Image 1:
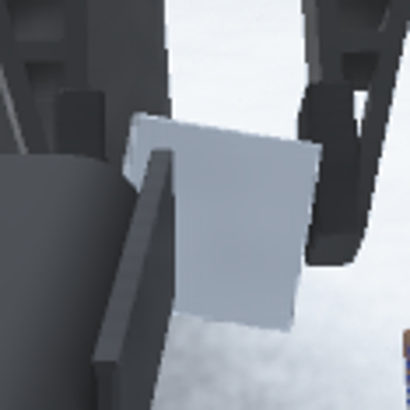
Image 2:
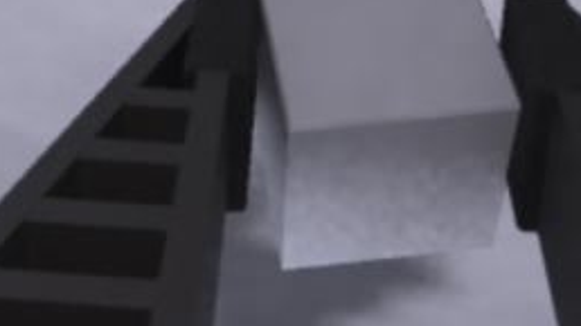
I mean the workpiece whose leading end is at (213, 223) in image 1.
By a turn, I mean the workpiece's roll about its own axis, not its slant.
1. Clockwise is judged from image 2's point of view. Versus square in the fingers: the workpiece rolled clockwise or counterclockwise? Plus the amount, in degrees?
counterclockwise, 12°
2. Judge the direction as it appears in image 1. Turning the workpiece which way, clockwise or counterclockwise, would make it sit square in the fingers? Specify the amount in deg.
counterclockwise, 12°
